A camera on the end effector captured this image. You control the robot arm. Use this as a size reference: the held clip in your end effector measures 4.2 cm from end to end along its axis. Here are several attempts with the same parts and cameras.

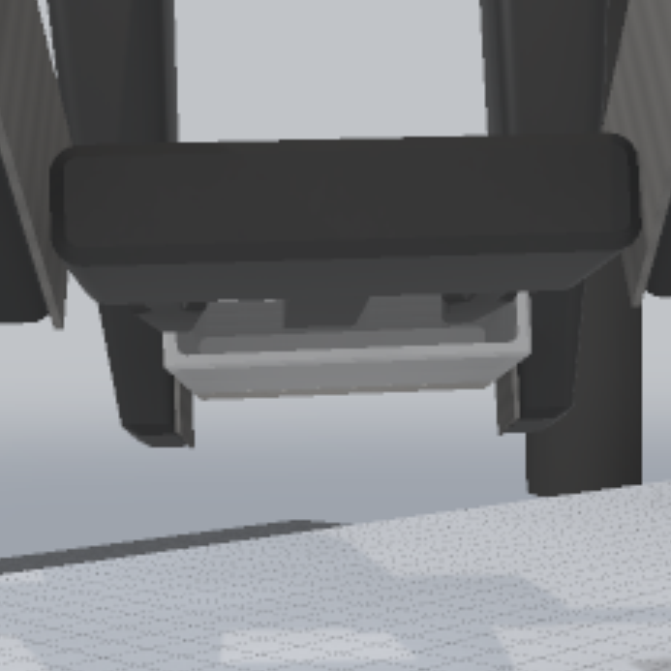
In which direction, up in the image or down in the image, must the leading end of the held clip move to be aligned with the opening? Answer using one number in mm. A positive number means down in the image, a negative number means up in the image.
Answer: 0.8
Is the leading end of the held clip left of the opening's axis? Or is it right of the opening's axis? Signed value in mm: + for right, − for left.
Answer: -2.8
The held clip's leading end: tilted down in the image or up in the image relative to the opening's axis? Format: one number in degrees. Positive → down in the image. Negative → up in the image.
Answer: 0.2
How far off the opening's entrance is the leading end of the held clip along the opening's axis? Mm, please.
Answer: Unclear when looking along the axis: about 0 to 11 mm. A look from the side would help.

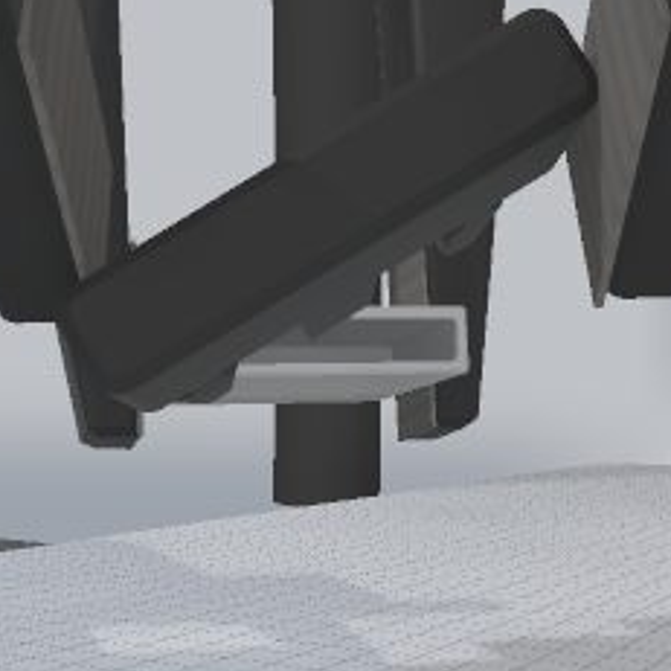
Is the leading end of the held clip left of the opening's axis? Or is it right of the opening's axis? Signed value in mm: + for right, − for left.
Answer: -5.3
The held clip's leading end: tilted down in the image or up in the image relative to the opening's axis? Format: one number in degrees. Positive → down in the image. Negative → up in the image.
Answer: -0.7
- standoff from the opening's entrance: 25.7 mm

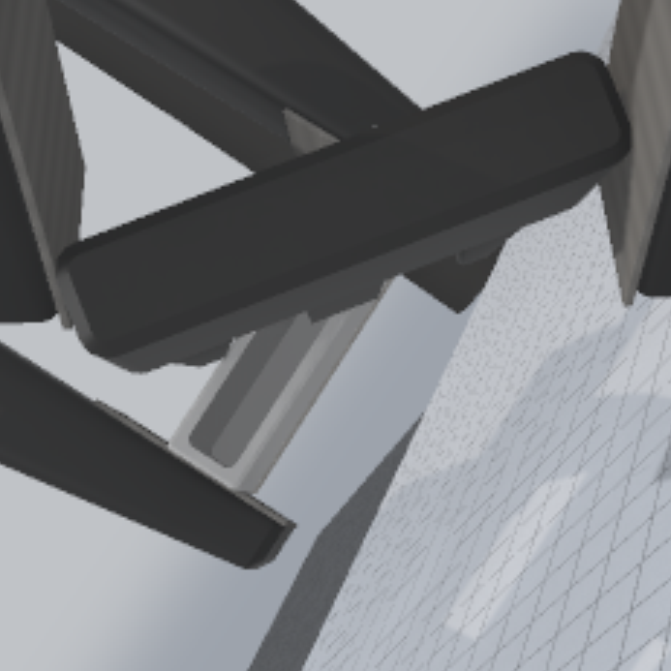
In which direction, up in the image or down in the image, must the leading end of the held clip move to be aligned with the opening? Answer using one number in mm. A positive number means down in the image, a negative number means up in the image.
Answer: 1.5
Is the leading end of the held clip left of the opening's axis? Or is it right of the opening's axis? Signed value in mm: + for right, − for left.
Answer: 2.8
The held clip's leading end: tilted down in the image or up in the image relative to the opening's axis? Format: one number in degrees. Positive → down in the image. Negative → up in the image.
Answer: -2.1
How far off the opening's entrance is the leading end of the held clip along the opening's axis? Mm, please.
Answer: Unclear when looking along the axis: about 0 to 4 mm. A look from the side would help.

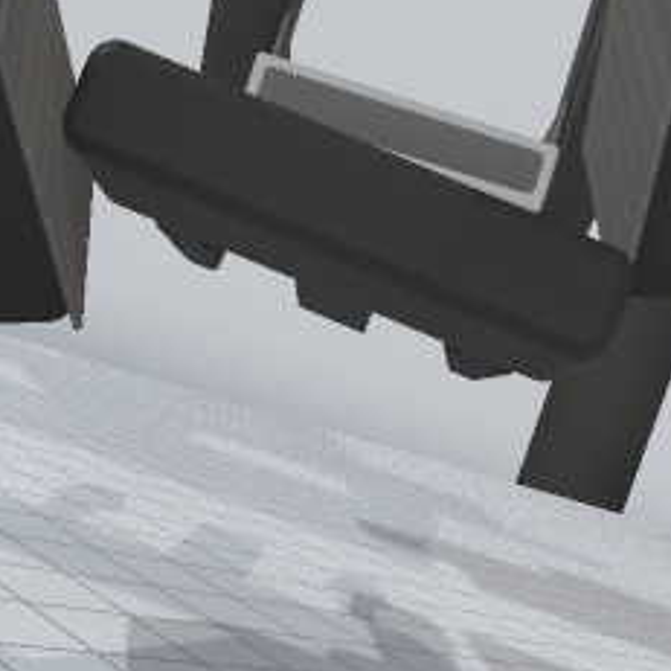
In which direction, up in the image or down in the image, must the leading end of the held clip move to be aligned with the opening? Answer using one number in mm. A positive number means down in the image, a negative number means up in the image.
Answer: -23.1
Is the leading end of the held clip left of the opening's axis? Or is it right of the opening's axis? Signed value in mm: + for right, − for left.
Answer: -7.0
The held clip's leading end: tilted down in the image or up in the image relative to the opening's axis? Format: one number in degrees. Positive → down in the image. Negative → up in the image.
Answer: -0.4
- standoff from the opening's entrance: 26.4 mm

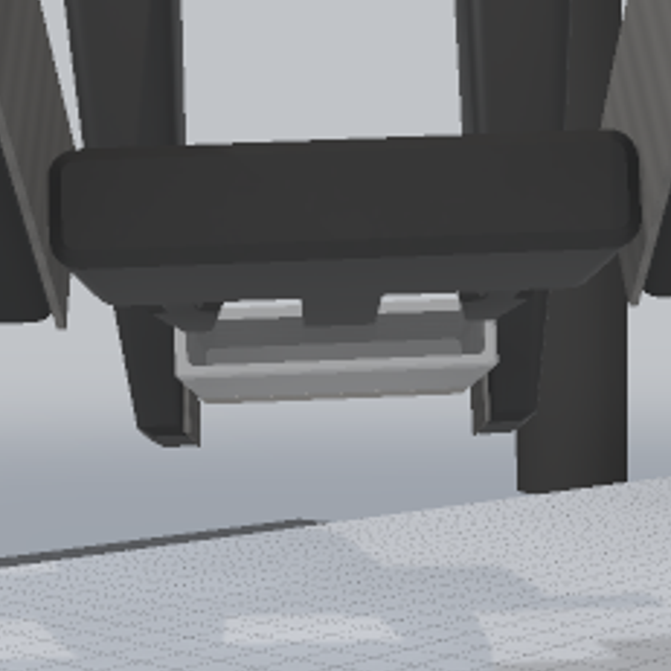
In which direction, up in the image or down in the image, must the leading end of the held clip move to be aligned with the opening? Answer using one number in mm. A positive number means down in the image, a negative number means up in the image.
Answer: 0.0
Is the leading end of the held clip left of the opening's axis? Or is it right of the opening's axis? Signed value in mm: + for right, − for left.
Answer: 0.0
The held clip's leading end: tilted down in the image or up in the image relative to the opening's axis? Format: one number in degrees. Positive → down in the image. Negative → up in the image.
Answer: 0.0
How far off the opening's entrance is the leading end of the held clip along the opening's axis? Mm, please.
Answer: Unclear when looking along the axis: about 14 to 30 mm. A look from the side would help.
